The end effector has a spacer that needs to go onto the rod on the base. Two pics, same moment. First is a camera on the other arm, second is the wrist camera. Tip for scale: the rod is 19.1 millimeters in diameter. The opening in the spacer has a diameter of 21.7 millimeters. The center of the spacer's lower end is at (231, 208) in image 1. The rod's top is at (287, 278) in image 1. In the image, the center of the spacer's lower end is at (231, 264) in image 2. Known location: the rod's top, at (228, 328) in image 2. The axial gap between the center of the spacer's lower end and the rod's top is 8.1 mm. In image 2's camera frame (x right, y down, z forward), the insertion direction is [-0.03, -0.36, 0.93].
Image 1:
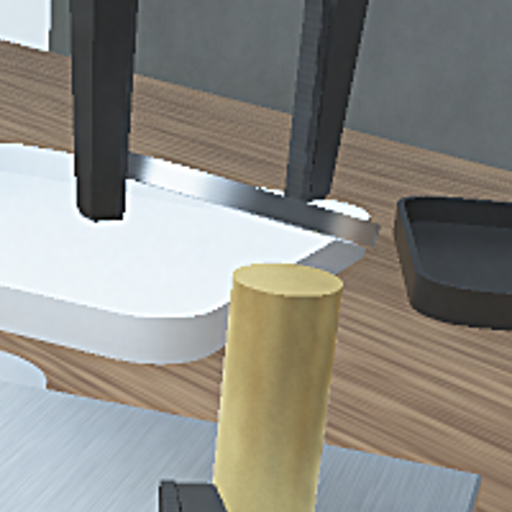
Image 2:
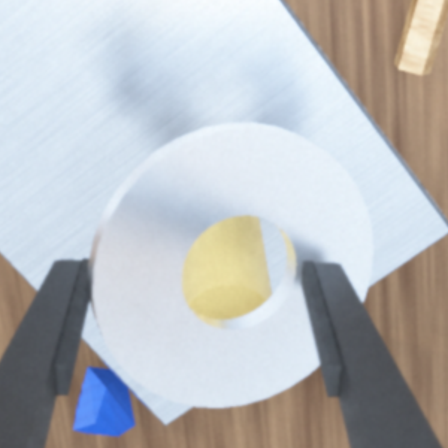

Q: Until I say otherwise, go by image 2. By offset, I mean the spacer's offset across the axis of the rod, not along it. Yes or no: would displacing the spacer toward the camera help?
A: No
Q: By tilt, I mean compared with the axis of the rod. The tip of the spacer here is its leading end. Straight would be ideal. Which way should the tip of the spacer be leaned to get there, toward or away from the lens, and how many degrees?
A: Toward the lens, 2.4°
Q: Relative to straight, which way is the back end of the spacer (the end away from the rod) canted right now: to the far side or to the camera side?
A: Camera side
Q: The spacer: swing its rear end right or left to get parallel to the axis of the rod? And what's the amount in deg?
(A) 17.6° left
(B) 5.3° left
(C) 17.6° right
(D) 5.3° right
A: A
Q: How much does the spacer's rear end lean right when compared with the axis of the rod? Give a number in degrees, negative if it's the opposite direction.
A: 17.6
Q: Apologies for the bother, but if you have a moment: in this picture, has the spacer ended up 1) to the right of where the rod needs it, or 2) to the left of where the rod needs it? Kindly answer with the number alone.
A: 1
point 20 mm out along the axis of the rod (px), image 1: (300, 164)
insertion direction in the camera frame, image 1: [-0.06, 0.93, 0.37]
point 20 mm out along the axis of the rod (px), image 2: (232, 384)
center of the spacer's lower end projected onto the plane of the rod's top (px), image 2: (229, 246)
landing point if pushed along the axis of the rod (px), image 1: (227, 251)
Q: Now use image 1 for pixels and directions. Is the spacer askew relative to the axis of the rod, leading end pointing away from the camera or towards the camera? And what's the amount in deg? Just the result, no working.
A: towards, 13.9°
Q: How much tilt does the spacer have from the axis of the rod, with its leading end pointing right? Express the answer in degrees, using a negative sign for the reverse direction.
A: -11.1
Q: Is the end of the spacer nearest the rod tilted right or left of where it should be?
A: left
